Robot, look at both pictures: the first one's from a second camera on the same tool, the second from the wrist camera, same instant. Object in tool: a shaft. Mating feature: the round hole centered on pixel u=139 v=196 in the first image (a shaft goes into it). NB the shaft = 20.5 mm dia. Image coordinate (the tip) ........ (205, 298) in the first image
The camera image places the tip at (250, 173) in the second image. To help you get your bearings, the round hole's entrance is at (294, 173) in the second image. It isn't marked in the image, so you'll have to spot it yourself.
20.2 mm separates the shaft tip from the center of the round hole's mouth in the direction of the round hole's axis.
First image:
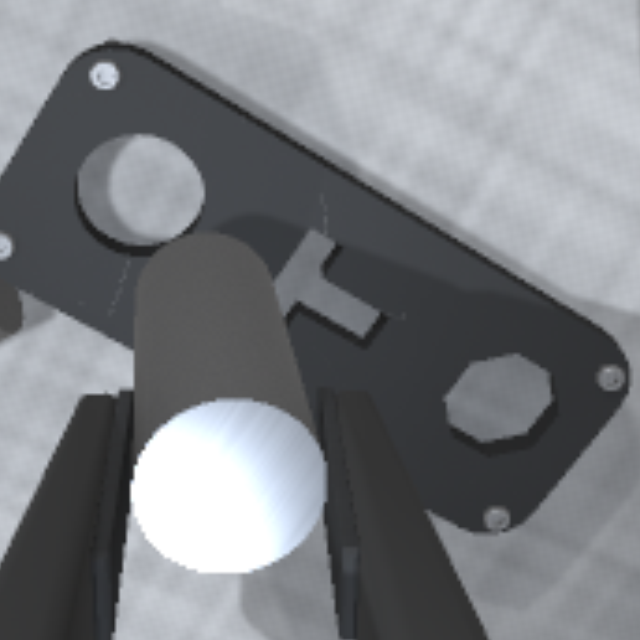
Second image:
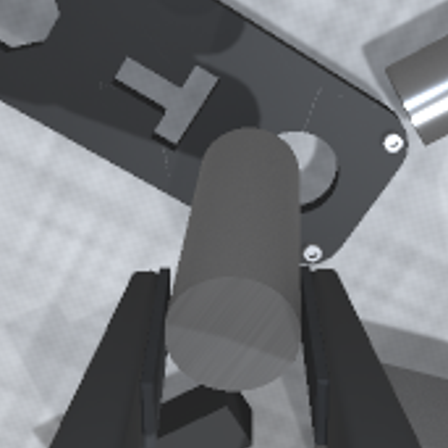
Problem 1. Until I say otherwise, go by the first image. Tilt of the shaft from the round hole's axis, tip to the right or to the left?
left

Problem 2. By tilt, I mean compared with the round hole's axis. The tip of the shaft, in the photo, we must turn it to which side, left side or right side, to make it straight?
right

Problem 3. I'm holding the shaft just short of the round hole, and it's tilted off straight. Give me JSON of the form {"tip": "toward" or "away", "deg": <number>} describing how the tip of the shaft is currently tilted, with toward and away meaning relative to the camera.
{"tip": "away", "deg": 4}

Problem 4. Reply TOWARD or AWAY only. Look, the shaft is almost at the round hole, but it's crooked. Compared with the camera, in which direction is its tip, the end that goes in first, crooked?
AWAY

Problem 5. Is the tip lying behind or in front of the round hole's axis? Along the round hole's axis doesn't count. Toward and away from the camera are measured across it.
behind

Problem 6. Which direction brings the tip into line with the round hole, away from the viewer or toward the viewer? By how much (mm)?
toward, 7.3 mm
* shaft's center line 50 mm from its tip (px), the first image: (228, 467)
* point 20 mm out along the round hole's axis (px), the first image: (130, 244)
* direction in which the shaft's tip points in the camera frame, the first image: [-0.12, -0.28, 0.95]
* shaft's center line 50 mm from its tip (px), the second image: (234, 318)
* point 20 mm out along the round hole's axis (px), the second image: (301, 210)
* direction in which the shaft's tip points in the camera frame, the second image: [0.01, -0.39, 0.92]
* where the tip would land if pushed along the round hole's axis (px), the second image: (248, 139)
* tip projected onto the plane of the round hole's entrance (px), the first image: (207, 246)

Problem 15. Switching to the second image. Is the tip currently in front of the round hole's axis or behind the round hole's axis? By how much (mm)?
in front, 9.8 mm

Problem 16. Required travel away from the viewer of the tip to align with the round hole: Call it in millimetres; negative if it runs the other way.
9.8
